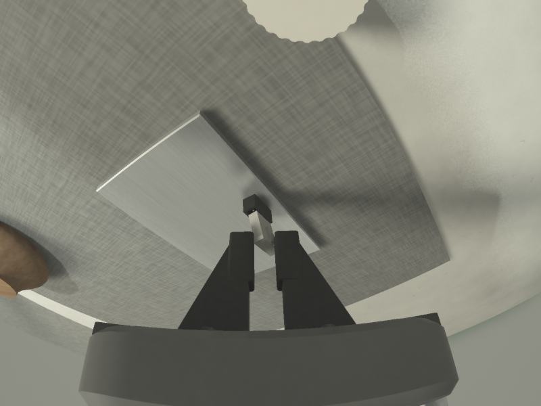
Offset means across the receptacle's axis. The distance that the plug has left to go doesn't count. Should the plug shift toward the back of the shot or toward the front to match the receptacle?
Toward the back
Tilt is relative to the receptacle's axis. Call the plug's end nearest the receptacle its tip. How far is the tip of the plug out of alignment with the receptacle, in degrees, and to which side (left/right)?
8 degrees, left
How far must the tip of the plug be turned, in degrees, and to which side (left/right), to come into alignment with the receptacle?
8 degrees, right
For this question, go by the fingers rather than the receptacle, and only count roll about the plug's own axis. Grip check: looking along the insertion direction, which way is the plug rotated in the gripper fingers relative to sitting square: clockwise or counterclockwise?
Counterclockwise
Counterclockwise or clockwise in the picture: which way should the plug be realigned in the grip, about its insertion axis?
clockwise
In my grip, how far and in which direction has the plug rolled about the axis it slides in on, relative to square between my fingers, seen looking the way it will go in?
31° counterclockwise
